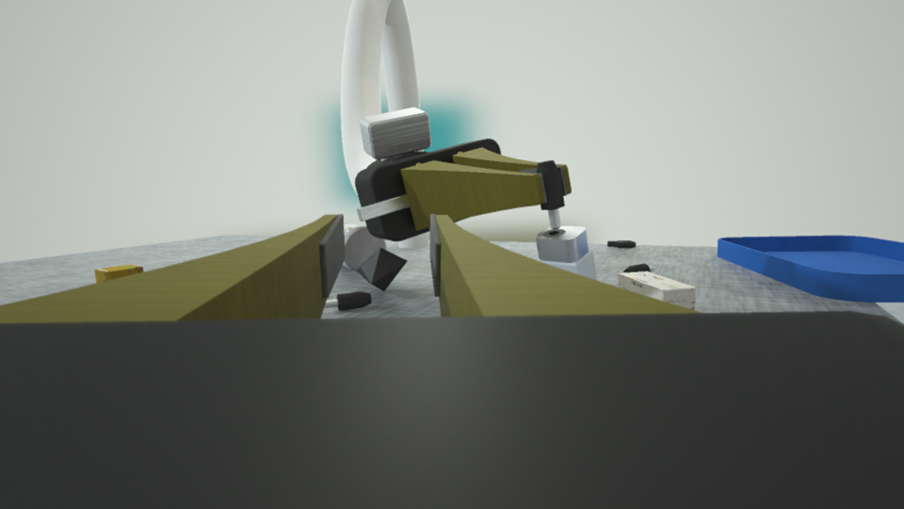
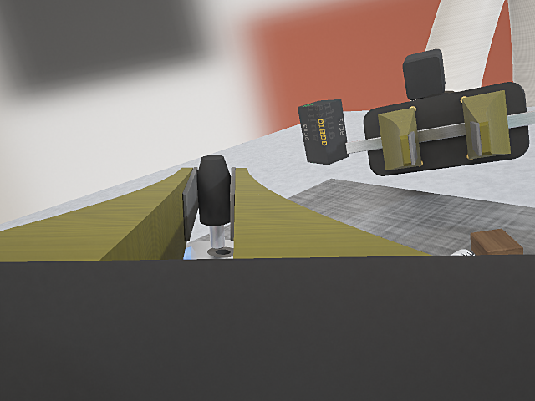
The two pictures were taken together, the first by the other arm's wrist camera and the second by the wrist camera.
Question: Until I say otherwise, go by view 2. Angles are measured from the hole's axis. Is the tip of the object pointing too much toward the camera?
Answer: No
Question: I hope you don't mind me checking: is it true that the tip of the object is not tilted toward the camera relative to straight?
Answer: Yes
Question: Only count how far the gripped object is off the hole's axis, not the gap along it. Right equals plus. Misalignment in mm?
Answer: -2.0 mm
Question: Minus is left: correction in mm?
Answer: 2.0 mm
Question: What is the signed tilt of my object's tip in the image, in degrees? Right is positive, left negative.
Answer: 4°
